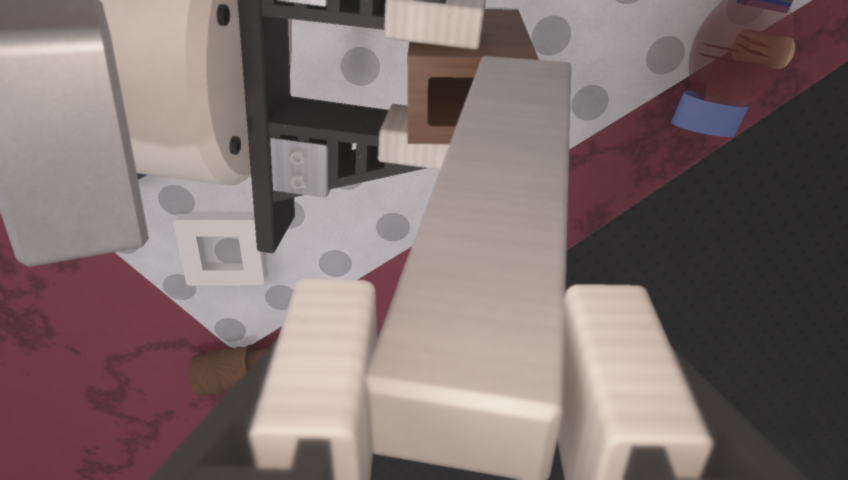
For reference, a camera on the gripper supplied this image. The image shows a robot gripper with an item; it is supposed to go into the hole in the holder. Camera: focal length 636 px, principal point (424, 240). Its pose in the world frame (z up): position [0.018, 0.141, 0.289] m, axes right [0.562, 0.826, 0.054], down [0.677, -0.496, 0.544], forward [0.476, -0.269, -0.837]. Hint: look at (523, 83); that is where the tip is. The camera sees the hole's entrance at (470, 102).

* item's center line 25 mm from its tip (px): (515, 125)
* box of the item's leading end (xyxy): [483, 59, 566, 107]
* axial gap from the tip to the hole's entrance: 2.0 mm
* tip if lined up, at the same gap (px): (470, 105)
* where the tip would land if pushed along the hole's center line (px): (523, 80)
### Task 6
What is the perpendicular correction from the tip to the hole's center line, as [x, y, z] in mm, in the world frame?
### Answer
[-2.3, -13.9, -1.0]
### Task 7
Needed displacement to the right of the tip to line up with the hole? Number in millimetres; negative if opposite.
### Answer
-13.9
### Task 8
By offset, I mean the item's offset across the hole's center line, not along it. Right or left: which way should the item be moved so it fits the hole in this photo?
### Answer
left
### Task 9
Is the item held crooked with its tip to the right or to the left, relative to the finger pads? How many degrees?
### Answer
right, 10°
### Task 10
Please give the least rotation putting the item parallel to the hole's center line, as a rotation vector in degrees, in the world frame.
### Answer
[-9, 5, 0]
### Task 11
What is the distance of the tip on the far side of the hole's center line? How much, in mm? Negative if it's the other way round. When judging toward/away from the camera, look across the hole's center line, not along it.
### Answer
-2.5
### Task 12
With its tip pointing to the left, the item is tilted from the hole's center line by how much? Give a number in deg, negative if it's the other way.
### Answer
-10
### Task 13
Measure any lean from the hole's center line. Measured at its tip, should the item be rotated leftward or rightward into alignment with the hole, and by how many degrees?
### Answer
Leftward, 10°
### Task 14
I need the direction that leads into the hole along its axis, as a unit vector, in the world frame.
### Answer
[0.03, 0.07, -1.00]
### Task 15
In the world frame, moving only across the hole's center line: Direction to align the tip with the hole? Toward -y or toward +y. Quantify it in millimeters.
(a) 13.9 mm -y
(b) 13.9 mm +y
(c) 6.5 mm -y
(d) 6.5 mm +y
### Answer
a
